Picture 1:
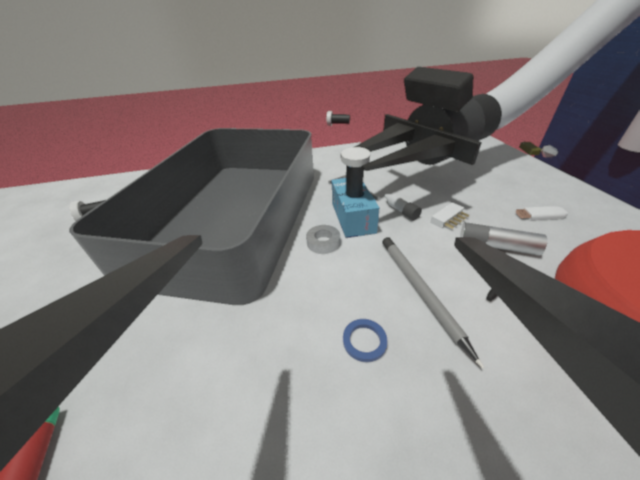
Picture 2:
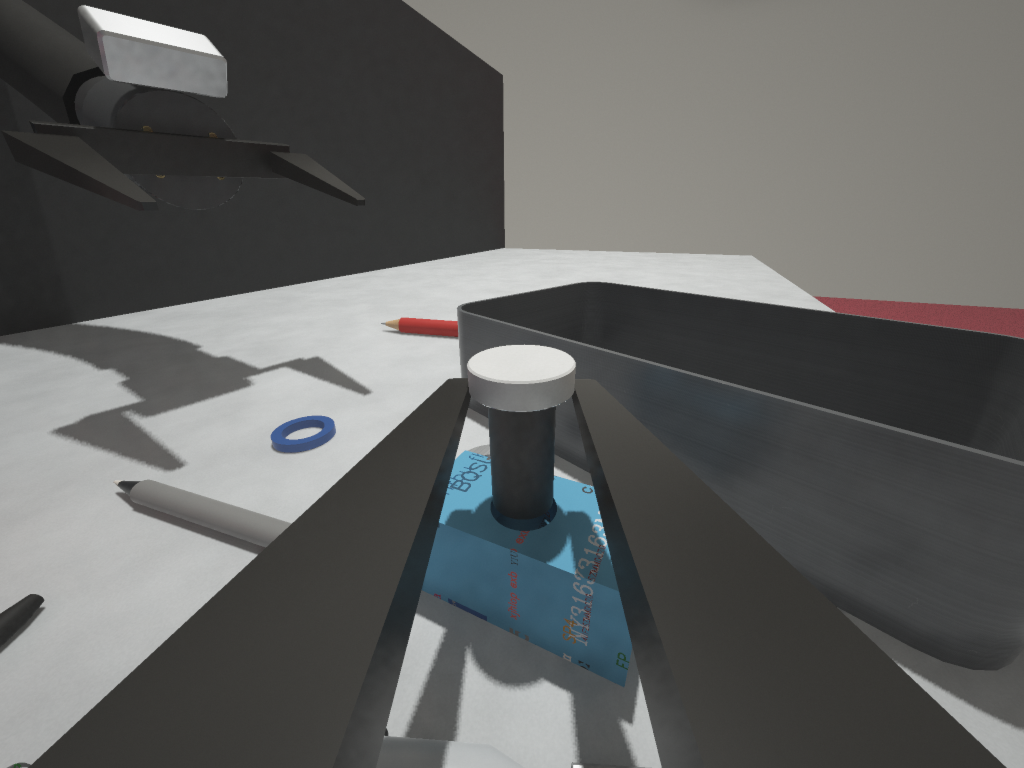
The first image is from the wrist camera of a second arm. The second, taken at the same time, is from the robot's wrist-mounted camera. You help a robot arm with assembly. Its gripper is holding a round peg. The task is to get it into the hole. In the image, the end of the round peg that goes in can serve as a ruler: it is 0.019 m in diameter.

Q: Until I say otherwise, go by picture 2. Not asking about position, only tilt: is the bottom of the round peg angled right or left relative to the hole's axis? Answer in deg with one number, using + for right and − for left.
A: 1.0
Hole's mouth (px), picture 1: [354, 193]
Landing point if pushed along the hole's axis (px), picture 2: [522, 501]
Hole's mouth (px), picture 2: [523, 505]
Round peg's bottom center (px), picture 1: [353, 192]
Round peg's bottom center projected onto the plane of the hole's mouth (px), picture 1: [353, 194]
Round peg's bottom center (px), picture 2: [522, 497]
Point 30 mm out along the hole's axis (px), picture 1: [356, 168]
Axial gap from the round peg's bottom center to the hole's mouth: 1.6 mm
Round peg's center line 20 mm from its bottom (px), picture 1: [354, 176]
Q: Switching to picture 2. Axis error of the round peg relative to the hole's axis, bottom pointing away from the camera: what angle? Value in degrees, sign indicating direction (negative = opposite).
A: -0.2
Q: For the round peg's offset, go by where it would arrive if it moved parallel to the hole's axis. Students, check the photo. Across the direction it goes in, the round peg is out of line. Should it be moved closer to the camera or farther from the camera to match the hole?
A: Closer
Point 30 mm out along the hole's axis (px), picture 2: [524, 421]
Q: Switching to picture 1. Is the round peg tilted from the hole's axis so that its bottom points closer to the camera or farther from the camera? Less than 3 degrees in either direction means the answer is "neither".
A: neither
